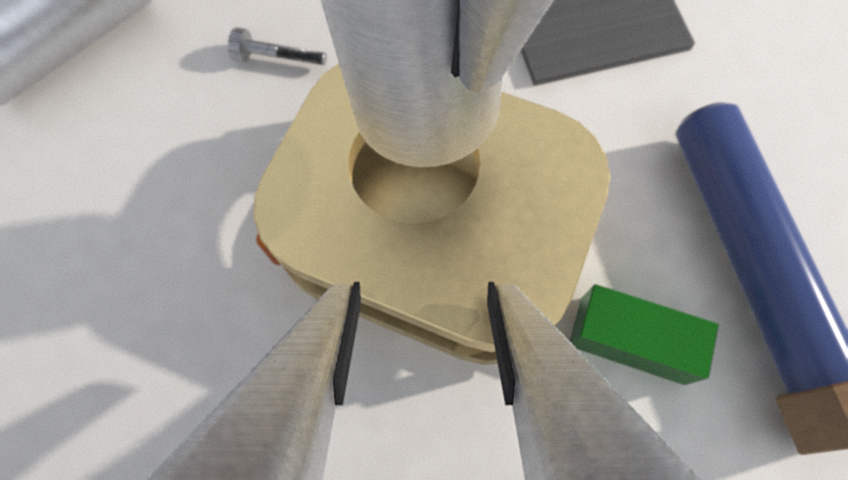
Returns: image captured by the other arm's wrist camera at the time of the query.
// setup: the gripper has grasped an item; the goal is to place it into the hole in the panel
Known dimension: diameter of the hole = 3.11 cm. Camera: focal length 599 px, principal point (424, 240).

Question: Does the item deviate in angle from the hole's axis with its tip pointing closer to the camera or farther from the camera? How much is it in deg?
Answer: 3.8 degrees closer
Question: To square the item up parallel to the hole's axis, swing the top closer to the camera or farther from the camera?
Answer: closer
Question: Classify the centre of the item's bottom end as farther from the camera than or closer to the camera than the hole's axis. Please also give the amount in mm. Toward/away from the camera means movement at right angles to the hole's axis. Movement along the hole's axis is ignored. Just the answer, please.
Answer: 2.1 mm farther
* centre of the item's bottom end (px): (426, 103)
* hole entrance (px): (414, 161)
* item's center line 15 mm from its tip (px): (421, 53)
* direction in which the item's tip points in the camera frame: [0.06, 0.40, 0.91]
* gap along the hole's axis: 21.1 mm
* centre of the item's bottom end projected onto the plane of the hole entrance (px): (427, 153)
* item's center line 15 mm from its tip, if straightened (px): (425, 57)
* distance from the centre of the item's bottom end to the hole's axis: 3.8 mm
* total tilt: 4.7 degrees
